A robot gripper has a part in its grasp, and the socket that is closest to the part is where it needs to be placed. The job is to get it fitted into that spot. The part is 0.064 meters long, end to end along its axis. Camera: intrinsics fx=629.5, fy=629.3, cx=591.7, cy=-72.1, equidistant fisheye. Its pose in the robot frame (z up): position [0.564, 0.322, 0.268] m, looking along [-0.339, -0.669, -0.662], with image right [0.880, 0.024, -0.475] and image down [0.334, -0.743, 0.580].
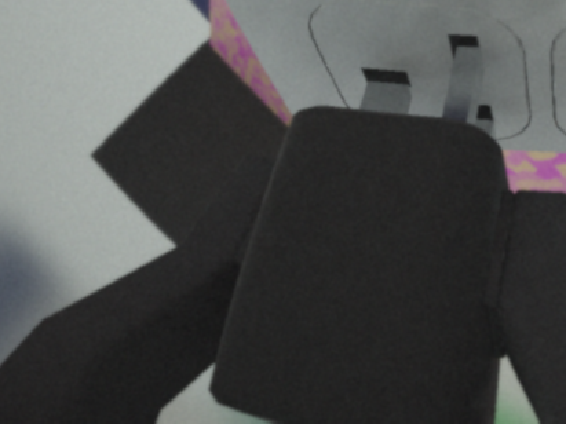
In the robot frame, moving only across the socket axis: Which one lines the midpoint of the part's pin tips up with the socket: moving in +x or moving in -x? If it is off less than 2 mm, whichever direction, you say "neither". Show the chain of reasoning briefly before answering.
Move right ≈ -1.3 mm, along [0.85, -0.29, -0.44]
Move away from the camera ≈ 0.4 mm, along [-0.26, -0.96, 0.13]
x: -1.3 × 0.85 + 0.4 × -0.26 = -1.2 mm
Final answer: neither
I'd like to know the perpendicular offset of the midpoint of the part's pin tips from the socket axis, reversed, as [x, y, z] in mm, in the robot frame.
[-1.2, -0.1, 0.6]
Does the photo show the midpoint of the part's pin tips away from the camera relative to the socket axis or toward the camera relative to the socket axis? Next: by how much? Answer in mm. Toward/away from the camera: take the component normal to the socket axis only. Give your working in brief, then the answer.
Tip at (428, 90), socket at (423, 80)
Gap along the axis ≈ 2.2 mm
Pushed straight in, it lands at (430, 80)
Its miss has a component of 1.3 px toward the camera
Scale that way ≈ 2.8 px/mm
Offset = 1.3 / 2.8 = 0.5 mm
Final answer: toward, 0.5 mm
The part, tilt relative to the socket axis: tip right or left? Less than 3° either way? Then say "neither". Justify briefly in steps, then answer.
Tip at (428, 90)
50 mm back along its center line: (373, 355)
If it were straight, that would be at (380, 358)
The difference has a component of 7.0 px left
At about 6.8 px/mm, that's 7.0 / 6.8 = 1.0 mm
Its rear end leans asin(1.0 / 50) = 1° that way, so its tip points right
Final answer: neither
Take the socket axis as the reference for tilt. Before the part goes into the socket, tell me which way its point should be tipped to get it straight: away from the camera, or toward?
Toward
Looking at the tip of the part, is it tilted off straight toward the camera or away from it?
Away
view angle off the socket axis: 58°
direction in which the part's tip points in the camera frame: [0.03, -0.63, 0.77]
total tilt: 3°
